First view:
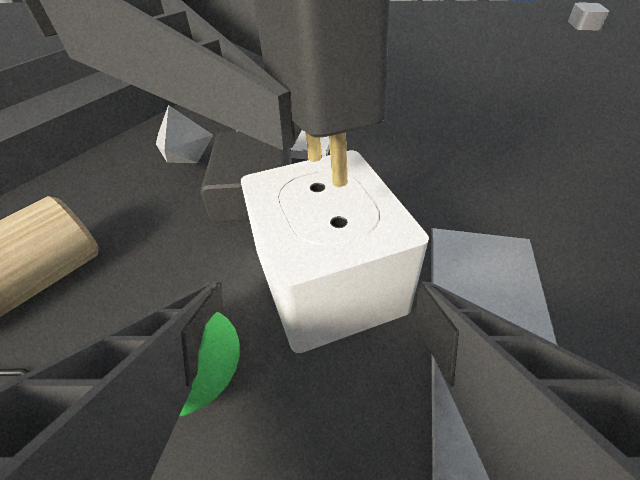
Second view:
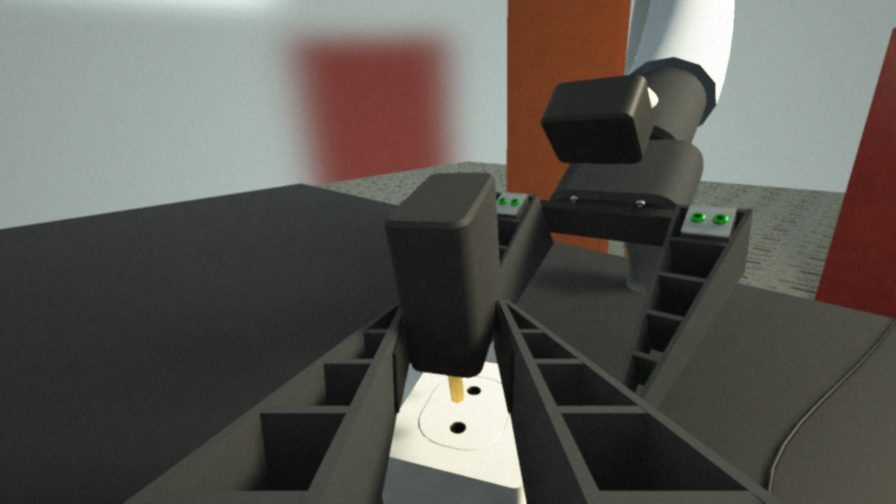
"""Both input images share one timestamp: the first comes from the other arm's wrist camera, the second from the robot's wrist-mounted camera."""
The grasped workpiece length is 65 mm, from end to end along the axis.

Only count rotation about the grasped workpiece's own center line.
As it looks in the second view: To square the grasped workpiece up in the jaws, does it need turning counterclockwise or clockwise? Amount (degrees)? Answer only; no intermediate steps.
16° counterclockwise
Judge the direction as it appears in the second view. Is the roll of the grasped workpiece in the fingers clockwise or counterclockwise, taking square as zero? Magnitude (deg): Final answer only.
16° clockwise
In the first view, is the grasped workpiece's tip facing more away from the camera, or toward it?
Away
